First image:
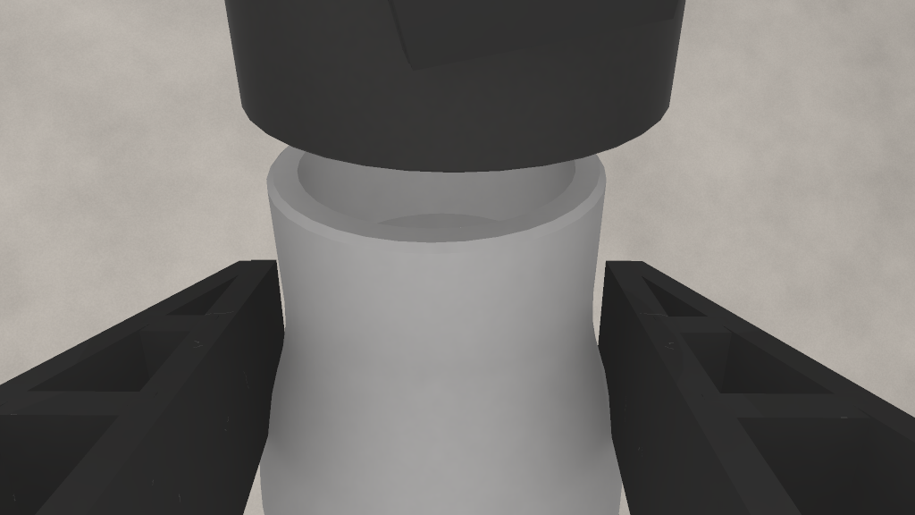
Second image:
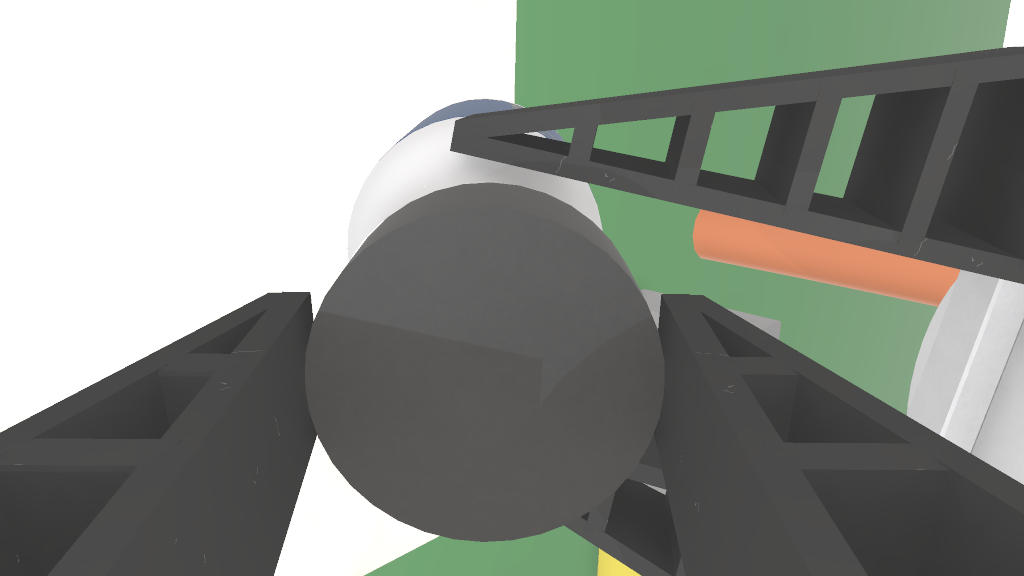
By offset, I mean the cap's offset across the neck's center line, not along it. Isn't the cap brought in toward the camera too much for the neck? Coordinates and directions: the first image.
Yes

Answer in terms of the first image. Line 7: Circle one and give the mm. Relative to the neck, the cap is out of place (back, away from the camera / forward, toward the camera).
Forward, toward the camera, 3.8 mm

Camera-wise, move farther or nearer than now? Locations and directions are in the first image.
Farther

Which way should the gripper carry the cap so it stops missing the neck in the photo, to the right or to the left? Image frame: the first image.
It should carry it to the left.

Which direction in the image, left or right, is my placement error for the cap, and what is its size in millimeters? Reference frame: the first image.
Right, 2.1 mm

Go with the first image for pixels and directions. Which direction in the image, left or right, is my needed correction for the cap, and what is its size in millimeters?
Left, 2.1 mm
